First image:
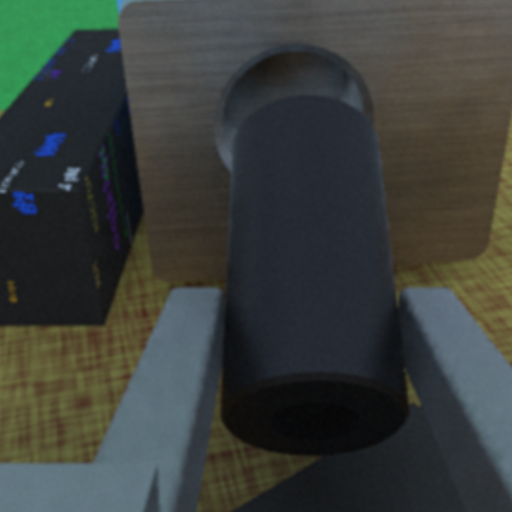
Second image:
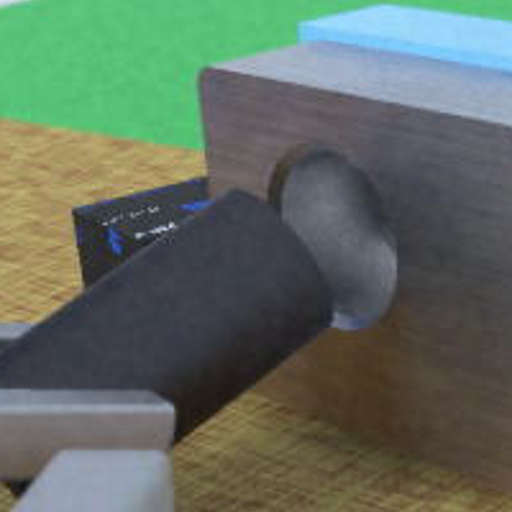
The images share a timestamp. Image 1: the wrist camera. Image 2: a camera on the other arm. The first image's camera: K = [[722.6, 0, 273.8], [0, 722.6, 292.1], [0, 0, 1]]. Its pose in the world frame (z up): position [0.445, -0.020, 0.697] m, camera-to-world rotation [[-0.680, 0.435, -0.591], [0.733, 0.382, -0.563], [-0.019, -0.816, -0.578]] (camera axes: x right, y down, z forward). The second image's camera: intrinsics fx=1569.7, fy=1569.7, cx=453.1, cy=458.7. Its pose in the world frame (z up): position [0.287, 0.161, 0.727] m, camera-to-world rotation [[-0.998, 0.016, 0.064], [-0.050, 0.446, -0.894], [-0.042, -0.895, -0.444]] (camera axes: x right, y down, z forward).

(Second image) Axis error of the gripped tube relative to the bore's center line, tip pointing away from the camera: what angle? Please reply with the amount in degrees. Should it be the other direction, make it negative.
-14
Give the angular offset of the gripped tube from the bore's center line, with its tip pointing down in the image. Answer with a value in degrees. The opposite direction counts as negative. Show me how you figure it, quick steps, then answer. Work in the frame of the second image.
Tip at [276, 260]
30 mm back along its center line: [149, 354]
If it were straight, that would be at [143, 307]
The difference has a component of 47.0 px down in the image
At about 5.78 px/mm, that's 47.0 / 5.78 = 8.1 mm
Its back end leans asin(8.1 / 30) = 16° that way, so its tip points up in the image
=> -16
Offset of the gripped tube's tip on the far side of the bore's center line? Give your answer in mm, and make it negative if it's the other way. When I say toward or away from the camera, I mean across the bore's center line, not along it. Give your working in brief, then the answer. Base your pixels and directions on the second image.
The second image: tip at [276, 260], bore at [329, 238]
The first image: tip at [305, 152], bore at [294, 125]
Let g be the gap along the axis, d the offset away from the second image's camera, and s the offset downward in the second image
s ≈ 0.7 mm
In the second image it looks 10.5 mm out along the axis: 0.79 g + 0.62 d = 10.5
In the first image it looks 0.3 mm across the axis (right is positive): -0.99 d + 0.1 s = 0.3
Solving: g = 13.5 mm, d = -0.2 mm
=> -0.2
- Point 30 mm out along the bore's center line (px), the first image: [314, 185]
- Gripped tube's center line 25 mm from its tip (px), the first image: [308, 245]
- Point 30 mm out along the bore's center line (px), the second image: [204, 281]
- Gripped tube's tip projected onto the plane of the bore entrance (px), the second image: [331, 241]
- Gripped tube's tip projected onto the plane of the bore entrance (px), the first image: [296, 128]
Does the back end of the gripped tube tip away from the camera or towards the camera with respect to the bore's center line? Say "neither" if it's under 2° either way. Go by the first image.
Away
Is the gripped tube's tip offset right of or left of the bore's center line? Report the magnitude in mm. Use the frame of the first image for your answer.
0.3 mm right
